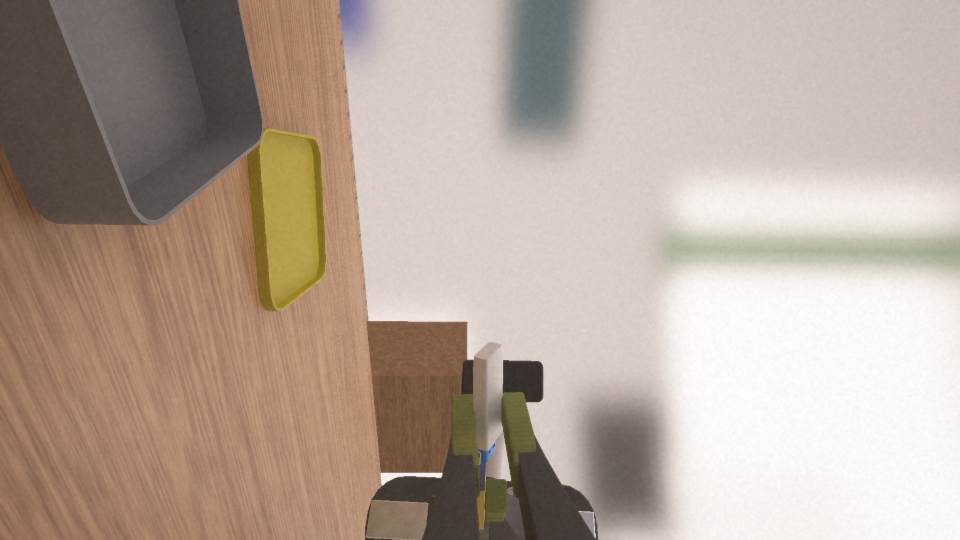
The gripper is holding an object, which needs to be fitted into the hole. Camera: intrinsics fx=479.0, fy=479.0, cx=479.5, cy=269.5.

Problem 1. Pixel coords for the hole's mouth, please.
(475, 458)
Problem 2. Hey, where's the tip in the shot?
(488, 455)
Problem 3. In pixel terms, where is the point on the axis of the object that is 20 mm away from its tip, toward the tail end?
(488, 406)
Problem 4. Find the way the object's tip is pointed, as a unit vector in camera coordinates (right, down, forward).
[0.01, 0.95, 0.31]
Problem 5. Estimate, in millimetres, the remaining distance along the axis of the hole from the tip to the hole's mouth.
4.9 mm
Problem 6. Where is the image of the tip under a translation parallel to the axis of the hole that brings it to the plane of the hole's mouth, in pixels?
(488, 467)
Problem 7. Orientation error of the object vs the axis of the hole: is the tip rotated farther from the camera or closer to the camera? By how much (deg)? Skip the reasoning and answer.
6° farther
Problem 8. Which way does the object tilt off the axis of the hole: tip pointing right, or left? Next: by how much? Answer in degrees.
2° right
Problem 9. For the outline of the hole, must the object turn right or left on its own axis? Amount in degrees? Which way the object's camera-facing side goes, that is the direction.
24° right
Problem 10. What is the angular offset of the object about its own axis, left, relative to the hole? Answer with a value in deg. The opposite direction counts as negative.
24
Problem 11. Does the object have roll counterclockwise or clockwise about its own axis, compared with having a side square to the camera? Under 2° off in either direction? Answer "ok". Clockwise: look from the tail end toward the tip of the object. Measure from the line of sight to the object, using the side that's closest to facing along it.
clockwise
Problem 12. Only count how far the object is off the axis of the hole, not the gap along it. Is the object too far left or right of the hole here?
right
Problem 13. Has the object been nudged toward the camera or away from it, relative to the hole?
Toward it
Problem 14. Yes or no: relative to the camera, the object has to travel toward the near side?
No
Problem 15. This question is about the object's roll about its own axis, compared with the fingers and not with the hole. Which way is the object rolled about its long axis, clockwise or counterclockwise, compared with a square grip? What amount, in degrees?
30° clockwise
